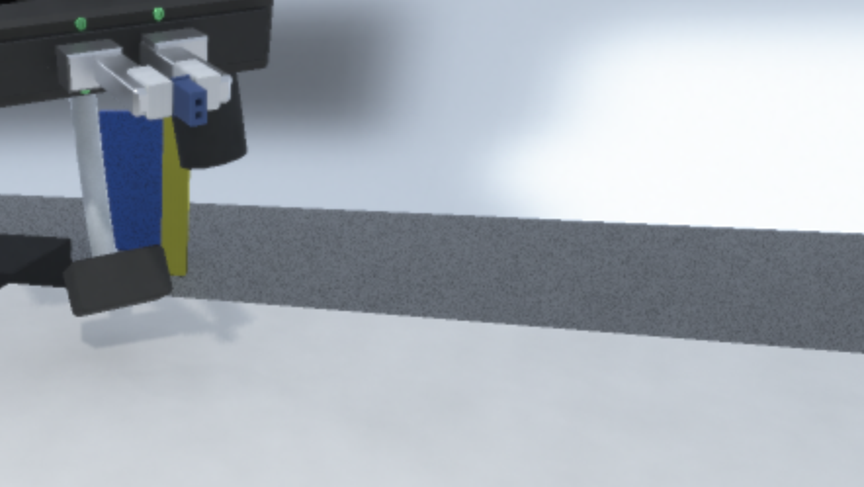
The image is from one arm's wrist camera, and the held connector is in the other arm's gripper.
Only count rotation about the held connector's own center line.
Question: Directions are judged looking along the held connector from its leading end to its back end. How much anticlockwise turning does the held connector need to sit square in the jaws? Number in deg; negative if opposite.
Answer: -2
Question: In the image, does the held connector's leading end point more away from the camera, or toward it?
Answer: toward
